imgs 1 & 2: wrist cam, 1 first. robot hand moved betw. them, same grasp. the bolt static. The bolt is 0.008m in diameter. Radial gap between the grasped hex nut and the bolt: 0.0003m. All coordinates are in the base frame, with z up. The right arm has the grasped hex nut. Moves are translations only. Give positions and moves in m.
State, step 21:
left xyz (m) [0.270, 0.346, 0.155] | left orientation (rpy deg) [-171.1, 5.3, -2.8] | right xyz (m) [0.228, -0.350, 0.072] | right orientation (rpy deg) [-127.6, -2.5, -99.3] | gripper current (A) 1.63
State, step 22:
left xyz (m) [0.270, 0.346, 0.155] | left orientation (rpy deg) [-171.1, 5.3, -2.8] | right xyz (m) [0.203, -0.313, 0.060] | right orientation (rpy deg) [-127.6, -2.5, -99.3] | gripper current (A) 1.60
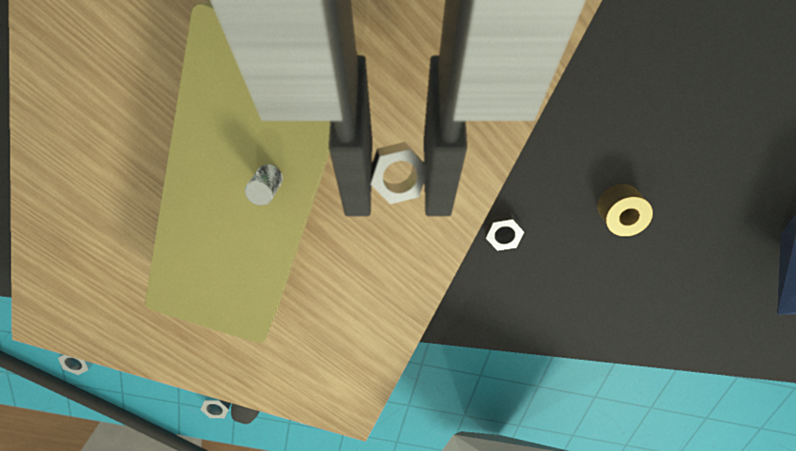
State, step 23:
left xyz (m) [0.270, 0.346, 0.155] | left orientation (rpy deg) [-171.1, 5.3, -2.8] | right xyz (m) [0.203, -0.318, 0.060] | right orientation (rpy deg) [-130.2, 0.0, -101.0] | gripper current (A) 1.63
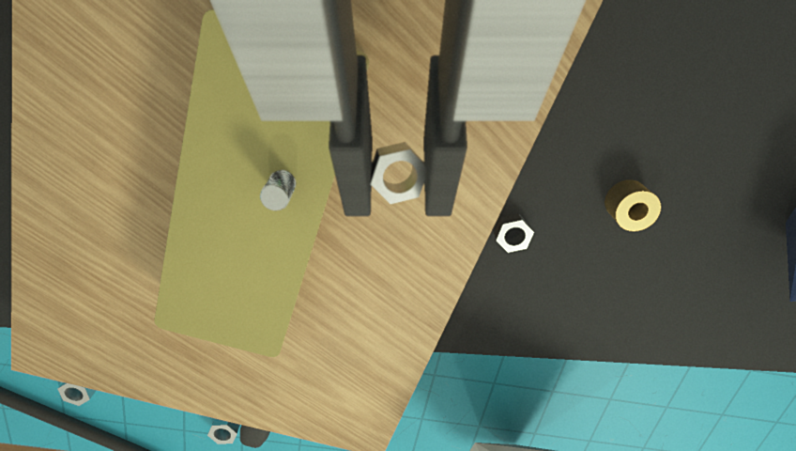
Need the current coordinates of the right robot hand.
[0.203, -0.318, 0.060]
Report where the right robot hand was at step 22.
[0.203, -0.313, 0.060]
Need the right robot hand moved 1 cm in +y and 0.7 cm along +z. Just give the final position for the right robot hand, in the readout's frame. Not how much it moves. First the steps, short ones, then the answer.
Now at [0.203, -0.318, 0.060]
Move by [0.000, 0.010, 0.007]
x: 0.203 + 0.000 = 0.203
y: -0.318 + 0.010 = -0.308
z: 0.060 + 0.007 = 0.067
Final answer: [0.203, -0.308, 0.067]
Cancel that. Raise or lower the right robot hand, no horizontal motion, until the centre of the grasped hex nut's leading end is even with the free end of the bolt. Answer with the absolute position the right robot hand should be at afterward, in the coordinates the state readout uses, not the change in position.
[0.203, -0.318, 0.056]
